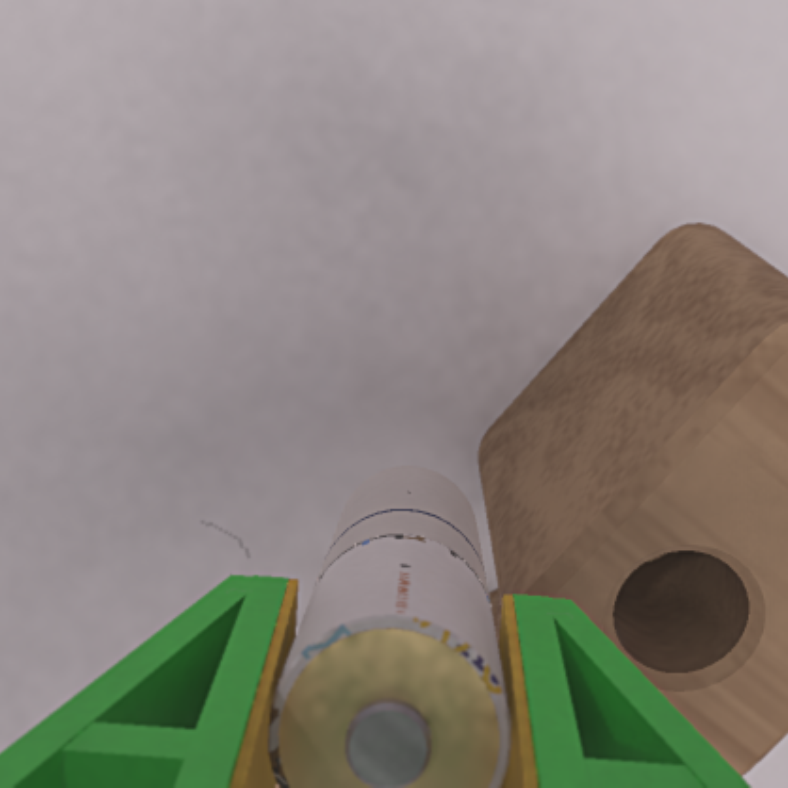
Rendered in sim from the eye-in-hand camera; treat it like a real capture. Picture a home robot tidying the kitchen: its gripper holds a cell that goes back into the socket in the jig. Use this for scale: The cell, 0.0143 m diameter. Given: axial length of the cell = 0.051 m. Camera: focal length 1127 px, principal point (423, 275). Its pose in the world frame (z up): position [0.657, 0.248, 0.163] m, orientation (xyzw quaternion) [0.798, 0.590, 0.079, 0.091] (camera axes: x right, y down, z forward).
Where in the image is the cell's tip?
(408, 534)
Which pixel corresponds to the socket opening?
(684, 619)
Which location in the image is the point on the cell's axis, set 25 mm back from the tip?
(401, 608)
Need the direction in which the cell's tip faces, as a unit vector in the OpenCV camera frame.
[0.01, -0.01, 1.00]
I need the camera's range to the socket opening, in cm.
13.3 cm
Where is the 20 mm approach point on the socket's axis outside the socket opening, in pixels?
(736, 734)
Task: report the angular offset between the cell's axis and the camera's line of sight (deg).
13
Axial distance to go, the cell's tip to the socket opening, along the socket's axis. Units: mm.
5.1 mm
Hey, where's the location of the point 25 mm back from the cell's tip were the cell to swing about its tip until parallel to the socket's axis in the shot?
(409, 677)
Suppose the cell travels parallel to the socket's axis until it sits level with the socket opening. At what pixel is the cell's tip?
(407, 512)
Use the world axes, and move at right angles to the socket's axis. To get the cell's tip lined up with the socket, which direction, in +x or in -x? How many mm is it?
21.3 mm +x
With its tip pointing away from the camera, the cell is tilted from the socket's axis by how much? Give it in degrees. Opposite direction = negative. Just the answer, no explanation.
13
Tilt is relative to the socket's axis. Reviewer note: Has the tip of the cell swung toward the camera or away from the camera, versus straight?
The tip has swung 13° away from the camera.
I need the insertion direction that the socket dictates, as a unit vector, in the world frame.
[0.00, 0.00, -1.00]
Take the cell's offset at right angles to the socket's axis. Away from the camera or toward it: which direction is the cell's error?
Toward the camera.
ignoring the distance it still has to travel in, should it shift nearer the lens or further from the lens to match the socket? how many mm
further from the lens, 20.3 mm
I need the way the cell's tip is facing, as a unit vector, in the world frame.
[0.23, -0.04, -0.97]
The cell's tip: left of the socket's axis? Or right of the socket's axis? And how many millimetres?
26.1 mm left
